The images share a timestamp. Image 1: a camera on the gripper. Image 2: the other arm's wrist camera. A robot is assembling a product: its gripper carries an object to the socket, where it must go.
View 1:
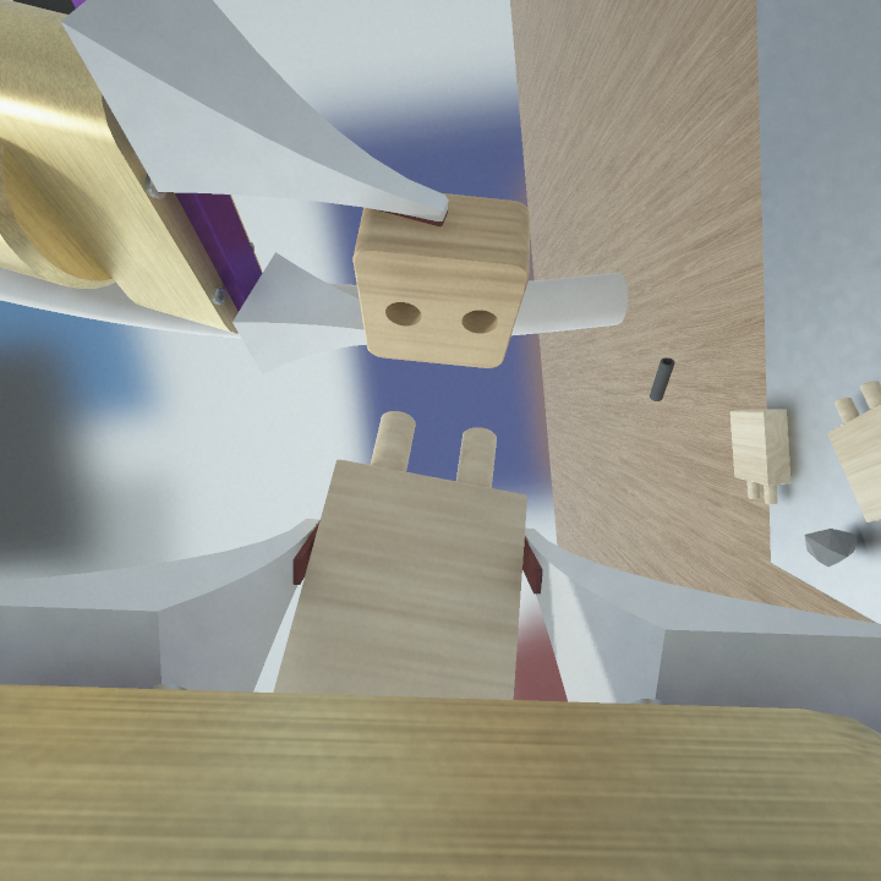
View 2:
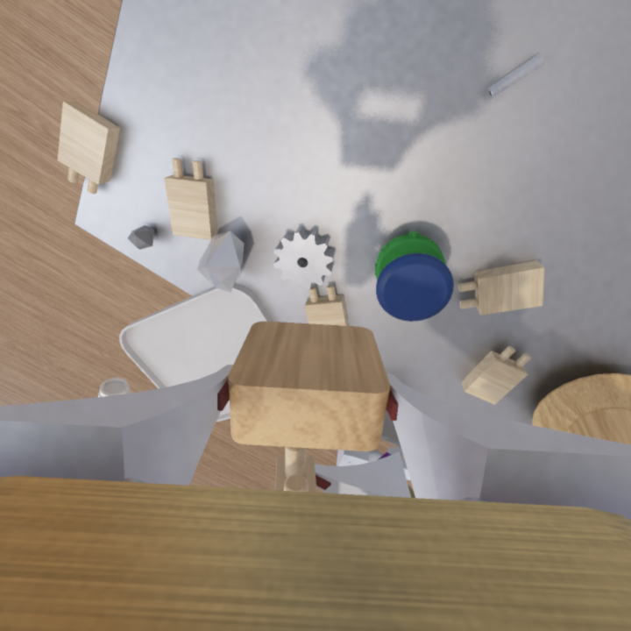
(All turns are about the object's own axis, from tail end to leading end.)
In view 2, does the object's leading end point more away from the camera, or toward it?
Toward
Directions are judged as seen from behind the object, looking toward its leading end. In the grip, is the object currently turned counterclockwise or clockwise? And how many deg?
Clockwise, 5°
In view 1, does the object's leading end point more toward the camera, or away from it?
Away
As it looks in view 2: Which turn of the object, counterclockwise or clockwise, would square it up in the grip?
Clockwise
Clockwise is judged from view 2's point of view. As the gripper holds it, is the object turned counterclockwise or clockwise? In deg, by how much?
Counterclockwise, 5°
